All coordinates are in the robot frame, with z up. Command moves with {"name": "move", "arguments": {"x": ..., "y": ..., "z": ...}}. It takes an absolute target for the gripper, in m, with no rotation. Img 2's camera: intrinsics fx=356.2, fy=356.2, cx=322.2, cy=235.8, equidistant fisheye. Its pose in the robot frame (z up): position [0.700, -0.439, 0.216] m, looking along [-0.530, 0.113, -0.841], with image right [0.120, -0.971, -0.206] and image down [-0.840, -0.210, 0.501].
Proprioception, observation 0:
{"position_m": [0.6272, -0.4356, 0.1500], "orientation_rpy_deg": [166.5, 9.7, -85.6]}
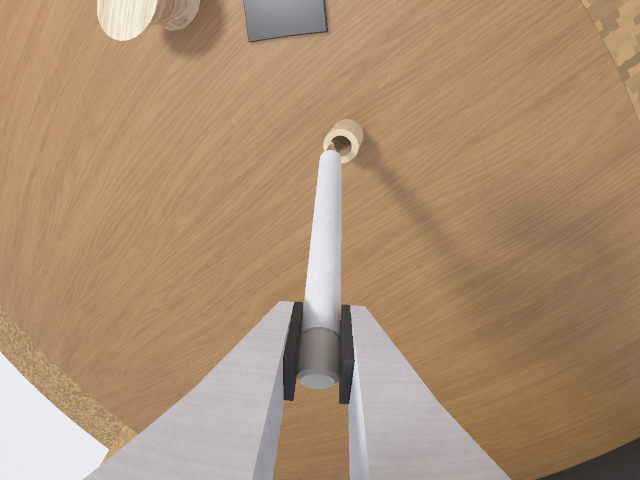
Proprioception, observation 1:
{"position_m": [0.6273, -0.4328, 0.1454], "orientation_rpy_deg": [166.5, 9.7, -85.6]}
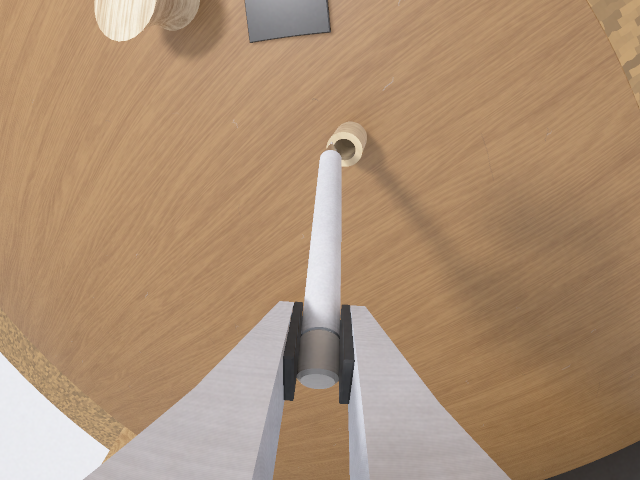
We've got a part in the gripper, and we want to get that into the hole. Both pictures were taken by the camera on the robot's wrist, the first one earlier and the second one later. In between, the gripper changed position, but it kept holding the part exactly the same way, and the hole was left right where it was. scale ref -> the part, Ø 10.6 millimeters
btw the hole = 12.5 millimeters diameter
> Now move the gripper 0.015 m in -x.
{"name": "move", "arguments": {"x": 0.6123, "y": -0.4328, "z": 0.1454}}

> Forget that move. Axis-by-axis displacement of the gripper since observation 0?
[0.0001, 0.0028, -0.0046]

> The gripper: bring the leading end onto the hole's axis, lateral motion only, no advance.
{"name": "move", "arguments": {"x": 0.6226, "y": -0.4393, "z": 0.1454}}

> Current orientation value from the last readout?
[166.5, 9.7, -85.6]
